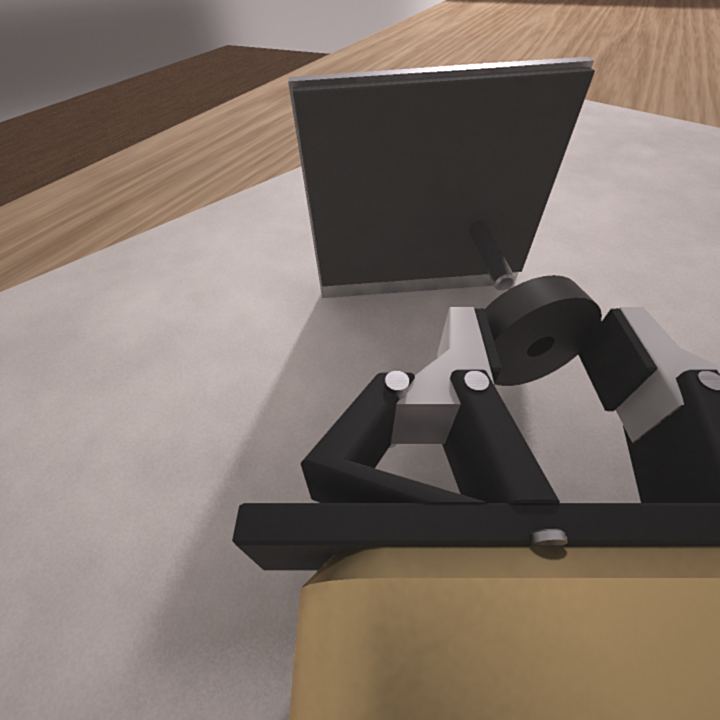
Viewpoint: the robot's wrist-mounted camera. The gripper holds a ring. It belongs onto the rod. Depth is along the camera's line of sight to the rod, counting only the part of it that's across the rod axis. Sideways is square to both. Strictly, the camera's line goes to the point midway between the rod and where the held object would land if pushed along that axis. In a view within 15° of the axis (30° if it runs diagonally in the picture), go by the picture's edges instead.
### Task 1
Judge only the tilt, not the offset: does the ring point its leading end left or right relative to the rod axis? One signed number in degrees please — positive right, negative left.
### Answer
-9
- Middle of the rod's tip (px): (505, 284)
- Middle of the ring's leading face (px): (522, 323)
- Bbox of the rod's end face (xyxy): [497, 277, 513, 290]
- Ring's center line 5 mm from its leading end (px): (532, 336)
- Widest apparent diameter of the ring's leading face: 125 px
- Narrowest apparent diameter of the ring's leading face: 66 px
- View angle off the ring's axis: 56°
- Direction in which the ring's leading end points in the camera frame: [-0.24, -0.73, 0.64]
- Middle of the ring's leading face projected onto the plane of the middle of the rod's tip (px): (503, 285)
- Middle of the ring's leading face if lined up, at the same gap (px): (524, 322)
